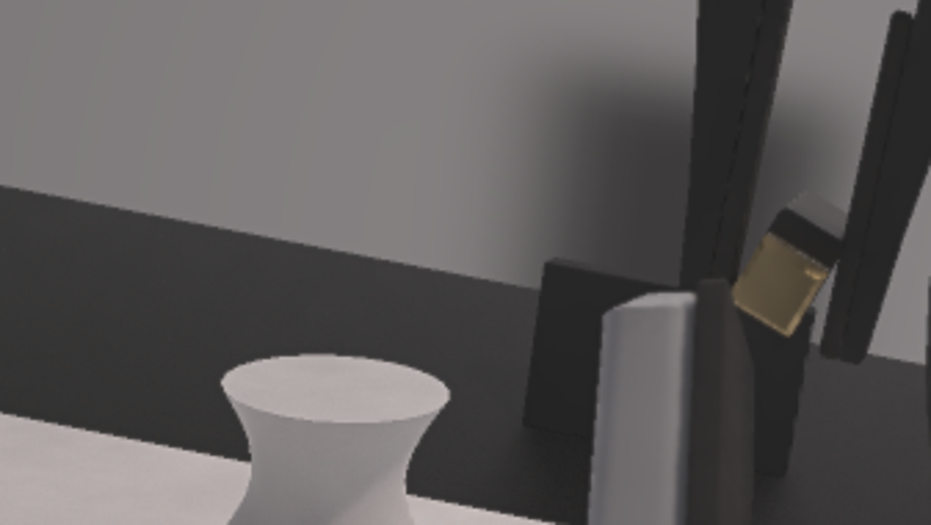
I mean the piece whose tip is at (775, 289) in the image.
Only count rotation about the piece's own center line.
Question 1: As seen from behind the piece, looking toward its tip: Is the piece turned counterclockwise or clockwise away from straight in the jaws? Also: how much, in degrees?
counterclockwise, 19°

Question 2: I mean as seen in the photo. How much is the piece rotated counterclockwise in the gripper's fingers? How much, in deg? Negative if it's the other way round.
-19

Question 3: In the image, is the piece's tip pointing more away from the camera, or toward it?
toward
